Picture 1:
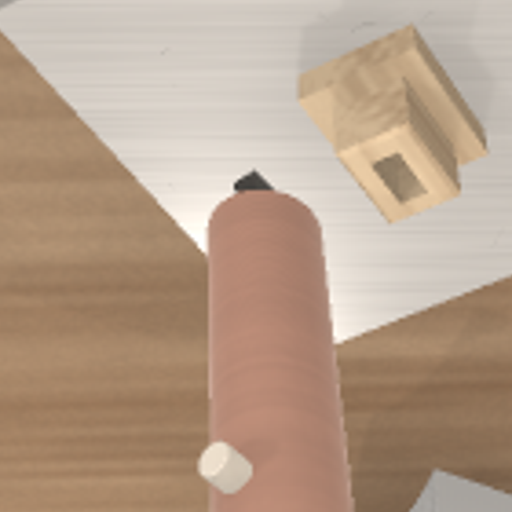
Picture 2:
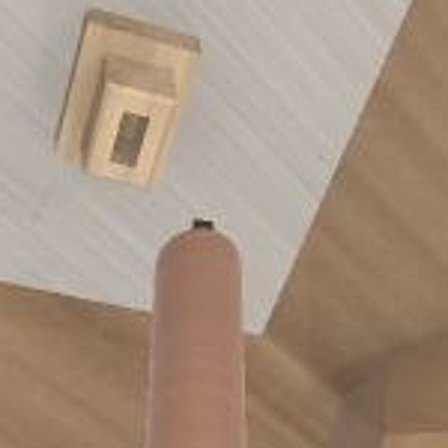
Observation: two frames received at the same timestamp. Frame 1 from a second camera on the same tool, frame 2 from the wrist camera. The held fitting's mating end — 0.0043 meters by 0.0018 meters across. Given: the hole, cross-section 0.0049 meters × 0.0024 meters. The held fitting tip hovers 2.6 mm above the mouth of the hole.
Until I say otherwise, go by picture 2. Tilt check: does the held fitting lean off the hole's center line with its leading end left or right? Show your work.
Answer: Leading end at (198, 239)
20 mm back along its center line: (196, 386)
If it were straight, that would be at (219, 384)
The difference has a component of 23.0 px left
At about 12.32 px/mm, that's 23.0 / 12.32 = 1.9 mm
Its rear end leans asin(1.9 / 20) = 5° that way, so its leading end points right
Final answer: right

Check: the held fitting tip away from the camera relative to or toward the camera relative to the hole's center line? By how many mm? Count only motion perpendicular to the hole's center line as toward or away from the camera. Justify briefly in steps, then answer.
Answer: Picture 2: leading end at (198, 239), hole at (129, 140)
Picture 1: leading end at (262, 192), hole at (399, 178)
Let g be the gap along the axis, d the offset away from picture 2's camera, and s the offset to the right in picture 2
s ≈ 5.1 mm
In picture 2 it looks 8.9 mm out along the axis: 0.5 g + 0.87 d - 0.04 s = 8.9
In picture 1 it looks 0.1 mm out along the axis: 0.7 g - 0.49 d + 0.52 s = 0.1
Solving: g = 2.6 mm, d = 9.0 mm
Final answer: away, 9.0 mm

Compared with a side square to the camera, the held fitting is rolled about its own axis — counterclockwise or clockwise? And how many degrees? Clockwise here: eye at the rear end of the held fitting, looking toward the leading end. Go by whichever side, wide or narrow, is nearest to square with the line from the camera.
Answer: clockwise, 11 degrees
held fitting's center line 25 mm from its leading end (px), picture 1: (279, 466)
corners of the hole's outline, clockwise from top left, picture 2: (123, 111), (150, 117), (134, 168), (108, 161)
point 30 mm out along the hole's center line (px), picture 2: (149, 365)
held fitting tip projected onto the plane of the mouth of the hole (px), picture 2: (196, 222)
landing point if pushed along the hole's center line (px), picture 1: (262, 167)
